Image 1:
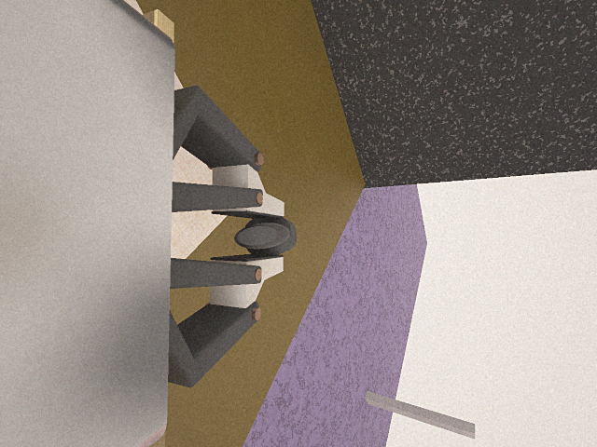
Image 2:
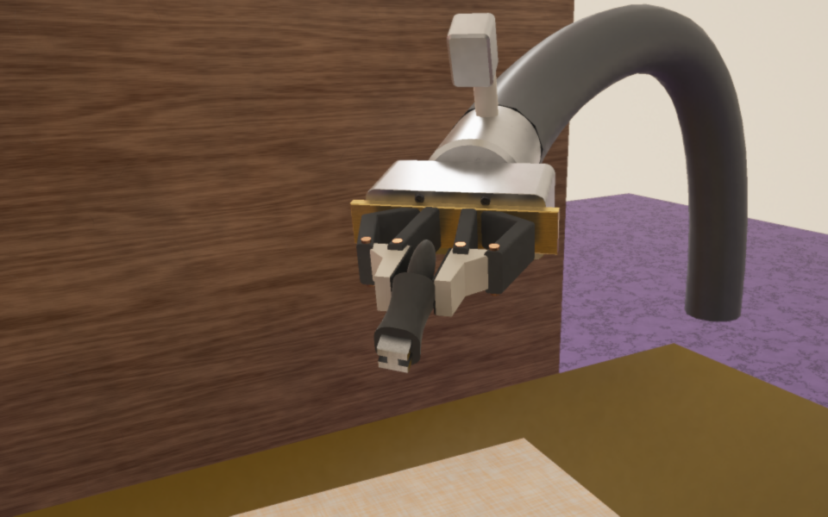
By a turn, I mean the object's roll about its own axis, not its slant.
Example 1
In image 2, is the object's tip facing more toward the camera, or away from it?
Toward
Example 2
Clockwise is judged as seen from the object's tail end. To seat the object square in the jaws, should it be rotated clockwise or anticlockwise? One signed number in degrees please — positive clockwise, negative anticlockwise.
8
